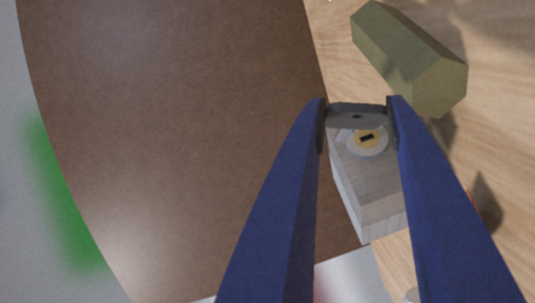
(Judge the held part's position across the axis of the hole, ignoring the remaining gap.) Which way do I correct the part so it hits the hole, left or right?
right

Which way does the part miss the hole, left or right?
left

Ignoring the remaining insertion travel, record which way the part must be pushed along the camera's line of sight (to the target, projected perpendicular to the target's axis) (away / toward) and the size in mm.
Away, 7 mm

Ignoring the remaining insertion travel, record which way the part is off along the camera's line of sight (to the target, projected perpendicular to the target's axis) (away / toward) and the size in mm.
Toward, 7 mm

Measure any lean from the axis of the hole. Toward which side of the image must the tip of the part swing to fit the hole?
Right

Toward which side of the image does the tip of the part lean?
Left

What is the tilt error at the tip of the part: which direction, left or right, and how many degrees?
Left, 11°

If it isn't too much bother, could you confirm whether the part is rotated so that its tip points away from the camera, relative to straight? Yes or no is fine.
Yes

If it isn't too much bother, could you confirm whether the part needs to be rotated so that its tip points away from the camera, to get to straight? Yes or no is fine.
No

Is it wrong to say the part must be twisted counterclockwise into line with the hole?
No

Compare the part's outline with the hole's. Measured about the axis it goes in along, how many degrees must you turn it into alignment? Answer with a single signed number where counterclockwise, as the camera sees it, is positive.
+19 degrees
